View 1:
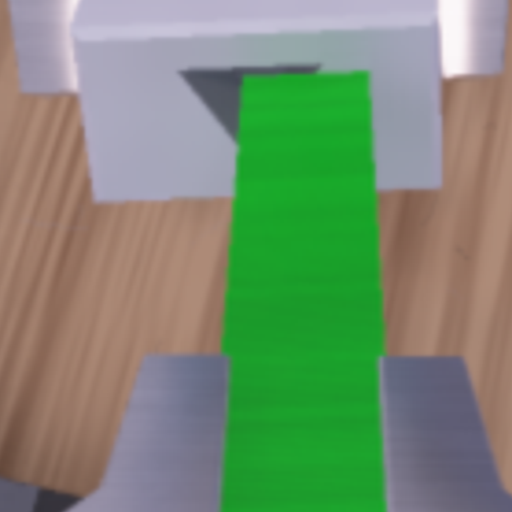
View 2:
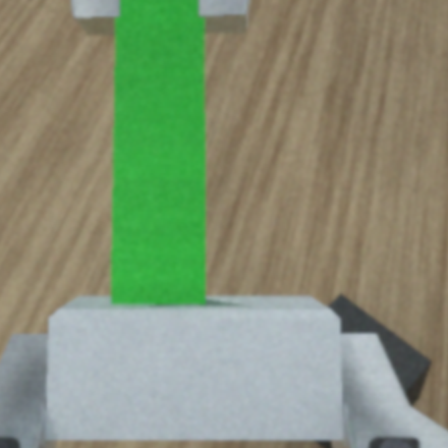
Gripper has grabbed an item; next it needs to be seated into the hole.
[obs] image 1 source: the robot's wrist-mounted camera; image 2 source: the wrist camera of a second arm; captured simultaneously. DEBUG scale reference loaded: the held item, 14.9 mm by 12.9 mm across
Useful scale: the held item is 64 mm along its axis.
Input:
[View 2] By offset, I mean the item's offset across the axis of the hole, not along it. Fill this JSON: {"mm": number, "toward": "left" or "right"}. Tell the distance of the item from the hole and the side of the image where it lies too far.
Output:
{"mm": 6.7, "toward": "left"}
